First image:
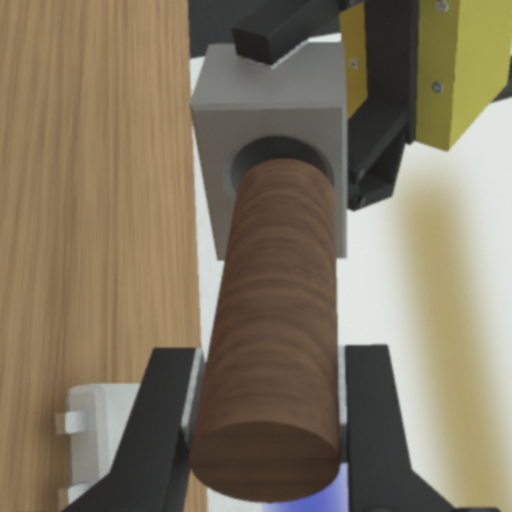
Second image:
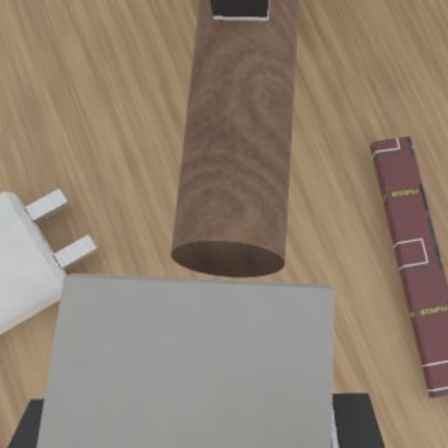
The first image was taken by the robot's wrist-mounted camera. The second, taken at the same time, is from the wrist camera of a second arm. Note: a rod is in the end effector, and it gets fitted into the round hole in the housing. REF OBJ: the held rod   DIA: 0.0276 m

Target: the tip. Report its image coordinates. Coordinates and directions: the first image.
[285, 200]
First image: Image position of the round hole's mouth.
[278, 181]
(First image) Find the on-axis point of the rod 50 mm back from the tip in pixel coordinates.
[275, 338]
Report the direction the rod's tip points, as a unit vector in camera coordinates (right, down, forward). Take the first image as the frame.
[0.00, -0.64, 0.77]
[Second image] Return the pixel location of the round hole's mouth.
[225, 301]
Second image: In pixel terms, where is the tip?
[228, 260]
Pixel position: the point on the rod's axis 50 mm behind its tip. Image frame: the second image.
[242, 83]
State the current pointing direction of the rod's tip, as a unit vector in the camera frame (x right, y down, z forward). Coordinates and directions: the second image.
[-0.06, 0.96, -0.27]
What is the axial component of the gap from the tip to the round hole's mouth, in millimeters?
9.5 mm
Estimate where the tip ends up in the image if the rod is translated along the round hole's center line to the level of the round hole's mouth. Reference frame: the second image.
[225, 298]
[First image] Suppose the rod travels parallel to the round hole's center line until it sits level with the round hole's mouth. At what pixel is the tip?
[287, 180]
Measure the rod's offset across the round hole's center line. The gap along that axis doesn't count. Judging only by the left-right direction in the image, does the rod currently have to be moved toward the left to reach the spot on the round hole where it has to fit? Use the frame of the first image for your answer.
Yes
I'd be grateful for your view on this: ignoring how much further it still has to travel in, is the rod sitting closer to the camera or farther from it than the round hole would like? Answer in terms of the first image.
closer
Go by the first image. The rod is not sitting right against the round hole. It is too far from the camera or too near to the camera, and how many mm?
Too near to the camera, by 0.7 mm.
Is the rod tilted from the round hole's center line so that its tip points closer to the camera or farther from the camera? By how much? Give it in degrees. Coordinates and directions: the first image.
0°
